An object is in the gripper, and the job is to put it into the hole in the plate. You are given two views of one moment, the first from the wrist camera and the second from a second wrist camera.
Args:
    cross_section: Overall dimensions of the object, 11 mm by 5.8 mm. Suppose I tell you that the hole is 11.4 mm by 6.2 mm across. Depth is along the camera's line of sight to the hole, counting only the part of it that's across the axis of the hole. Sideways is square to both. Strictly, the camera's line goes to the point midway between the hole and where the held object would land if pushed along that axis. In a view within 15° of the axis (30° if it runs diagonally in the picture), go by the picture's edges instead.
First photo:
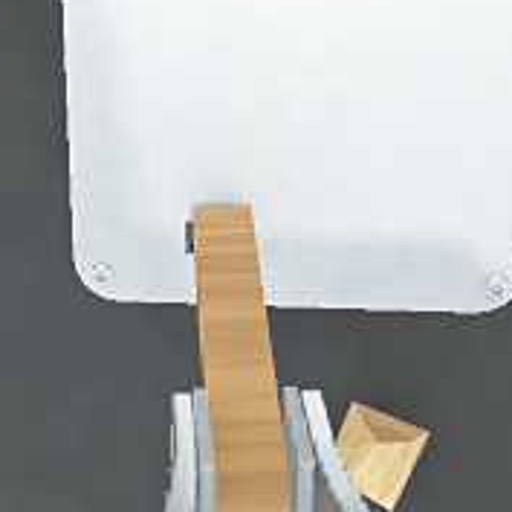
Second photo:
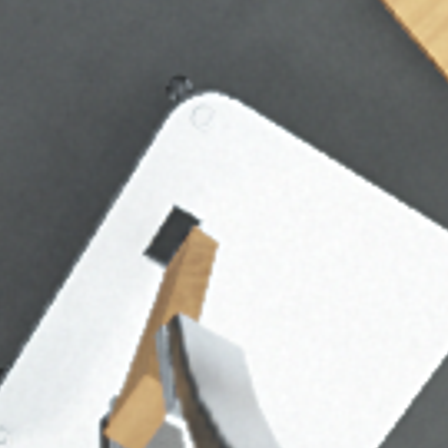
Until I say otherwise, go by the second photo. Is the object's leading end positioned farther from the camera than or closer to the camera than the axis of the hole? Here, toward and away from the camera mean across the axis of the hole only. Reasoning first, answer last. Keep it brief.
The second photo: tip at (192, 256), hole at (172, 238)
The first photo: tip at (221, 219), hole at (217, 239)
Let g be the gap along the axis, d the offset away from the second photo's camera, and s the offset to the right in the second photo
s ≈ 1.7 mm
In the second photo it looks 4.8 mm out along the axis: 0.32 g + 0.95 d - 0.01 s = 4.8
In the first photo it looks -3.8 mm out along the axis: 0.35 g - 0.87 d - 0.34 s = -3.8
Solving: g = 1.8 mm, d = 4.4 mm
Answer: farther
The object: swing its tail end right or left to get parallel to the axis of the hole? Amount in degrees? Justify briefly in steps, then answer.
Tip at (192, 256)
50 mm back along its center line: (163, 347)
If it were straight, that would be at (242, 352)
The difference has a component of 68.4 px left
At about 6.42 px/mm, that's 68.4 / 6.42 = 10.7 mm
Its tail end leans asin(10.7 / 50) = 12° that way, so its tip points right
Answer: right, 12°
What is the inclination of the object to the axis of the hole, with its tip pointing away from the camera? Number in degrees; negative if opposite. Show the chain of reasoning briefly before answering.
Tip at (192, 256)
50 mm back along its center line: (163, 347)
If it were straight, that would be at (242, 352)
The difference has a component of 36.4 px closer to the camera
At about 5.85 px/mm, that's 36.4 / 5.85 = 6.2 mm
Its tail end leans asin(6.2 / 50) = 7° that way, so its tip points farther from the camera
Answer: 7
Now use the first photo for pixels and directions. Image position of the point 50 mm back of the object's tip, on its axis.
(239, 389)
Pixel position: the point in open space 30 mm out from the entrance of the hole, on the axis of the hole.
(206, 301)
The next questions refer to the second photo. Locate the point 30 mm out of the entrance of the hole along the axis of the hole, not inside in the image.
(198, 288)
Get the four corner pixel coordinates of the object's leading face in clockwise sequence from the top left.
(195, 225), (220, 241), (189, 287), (164, 271)
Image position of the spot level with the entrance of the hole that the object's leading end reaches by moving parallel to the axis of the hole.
(190, 253)
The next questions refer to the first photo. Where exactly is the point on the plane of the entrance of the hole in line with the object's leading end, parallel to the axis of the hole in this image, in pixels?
(222, 216)
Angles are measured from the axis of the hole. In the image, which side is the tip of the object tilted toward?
Left
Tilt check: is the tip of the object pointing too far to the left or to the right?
left
